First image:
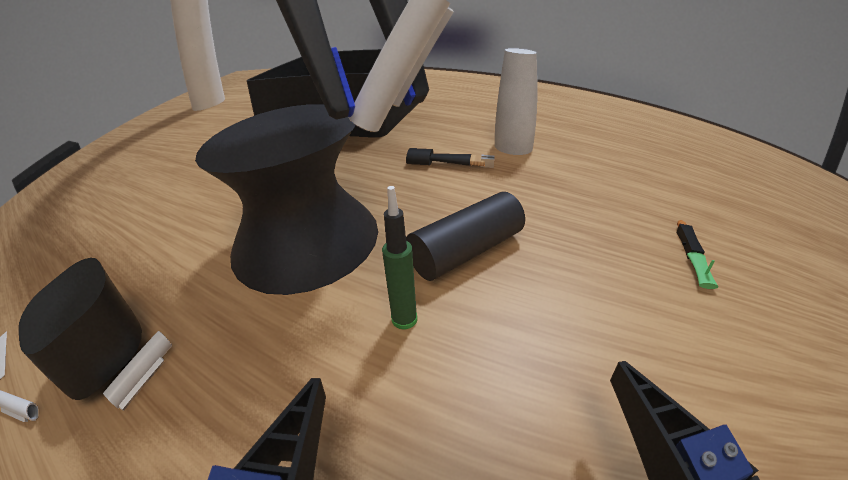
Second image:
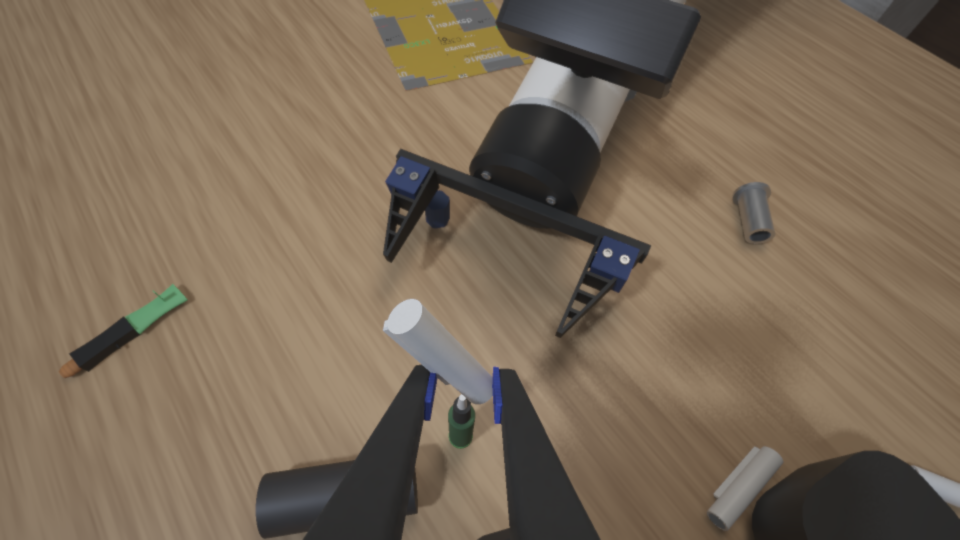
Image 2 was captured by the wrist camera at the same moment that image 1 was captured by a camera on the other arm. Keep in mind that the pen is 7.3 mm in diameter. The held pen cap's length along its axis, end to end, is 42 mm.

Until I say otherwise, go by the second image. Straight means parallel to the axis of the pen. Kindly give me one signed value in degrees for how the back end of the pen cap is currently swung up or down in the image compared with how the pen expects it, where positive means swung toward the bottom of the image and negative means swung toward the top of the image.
-10°
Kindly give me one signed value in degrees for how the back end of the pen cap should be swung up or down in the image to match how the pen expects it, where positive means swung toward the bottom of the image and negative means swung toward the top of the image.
+10°
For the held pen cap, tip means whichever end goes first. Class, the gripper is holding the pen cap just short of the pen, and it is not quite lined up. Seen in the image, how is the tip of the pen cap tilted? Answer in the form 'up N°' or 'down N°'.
down 10°
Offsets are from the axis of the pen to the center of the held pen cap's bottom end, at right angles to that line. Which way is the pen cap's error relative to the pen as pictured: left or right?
Right
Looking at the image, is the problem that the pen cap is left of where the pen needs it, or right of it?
It's right of it.
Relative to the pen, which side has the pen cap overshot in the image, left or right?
Right
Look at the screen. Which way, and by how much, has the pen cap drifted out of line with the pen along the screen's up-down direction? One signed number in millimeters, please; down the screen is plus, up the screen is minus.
+3.5 mm
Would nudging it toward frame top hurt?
No
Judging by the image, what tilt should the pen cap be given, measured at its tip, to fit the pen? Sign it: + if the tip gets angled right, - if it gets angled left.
-29°
